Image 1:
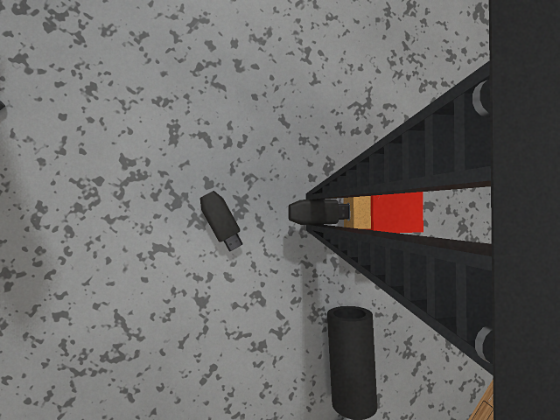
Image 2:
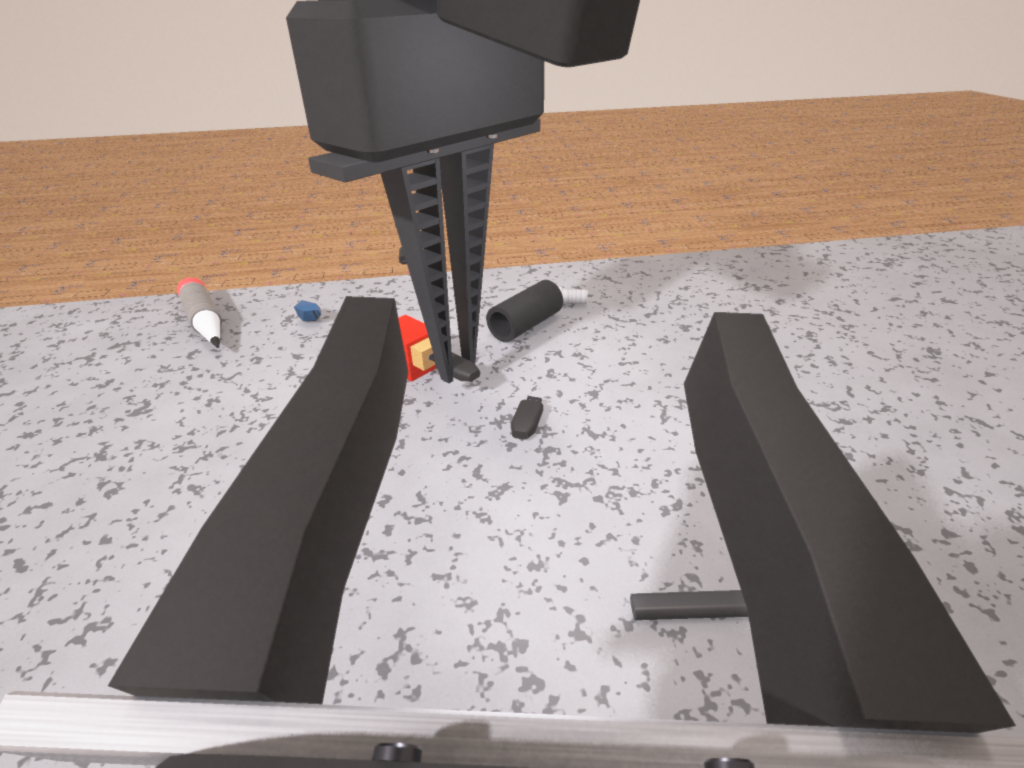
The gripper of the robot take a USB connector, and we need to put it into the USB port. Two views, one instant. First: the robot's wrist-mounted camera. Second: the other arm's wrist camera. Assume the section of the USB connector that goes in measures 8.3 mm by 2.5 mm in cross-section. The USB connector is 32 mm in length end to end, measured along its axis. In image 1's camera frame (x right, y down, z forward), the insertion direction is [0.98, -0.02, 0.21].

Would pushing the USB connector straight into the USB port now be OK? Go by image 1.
Yes. It's lined up and straight, so guide it straight in.
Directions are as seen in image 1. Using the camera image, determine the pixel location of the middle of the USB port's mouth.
(348, 211)
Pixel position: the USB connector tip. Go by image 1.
(348, 211)
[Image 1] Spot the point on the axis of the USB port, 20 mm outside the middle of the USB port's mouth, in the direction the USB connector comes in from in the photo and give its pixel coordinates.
(312, 212)
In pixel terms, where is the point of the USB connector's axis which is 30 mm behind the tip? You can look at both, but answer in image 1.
(293, 212)
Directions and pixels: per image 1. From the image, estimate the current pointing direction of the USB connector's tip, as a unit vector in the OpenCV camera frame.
[0.98, -0.02, 0.21]
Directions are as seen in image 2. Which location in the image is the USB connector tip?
(434, 355)
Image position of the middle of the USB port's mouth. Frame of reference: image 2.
(434, 355)
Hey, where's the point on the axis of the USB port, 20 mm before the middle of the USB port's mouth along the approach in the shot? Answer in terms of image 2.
(459, 367)
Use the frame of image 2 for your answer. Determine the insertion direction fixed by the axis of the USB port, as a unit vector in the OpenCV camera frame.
[-0.74, -0.36, 0.57]
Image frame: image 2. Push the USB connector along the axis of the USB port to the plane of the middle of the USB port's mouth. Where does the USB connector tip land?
(434, 355)
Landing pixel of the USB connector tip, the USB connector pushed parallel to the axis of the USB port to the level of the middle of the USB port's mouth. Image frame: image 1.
(348, 211)
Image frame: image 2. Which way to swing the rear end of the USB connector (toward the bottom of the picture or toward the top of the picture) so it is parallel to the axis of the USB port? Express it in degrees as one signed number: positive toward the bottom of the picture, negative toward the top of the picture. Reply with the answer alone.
0
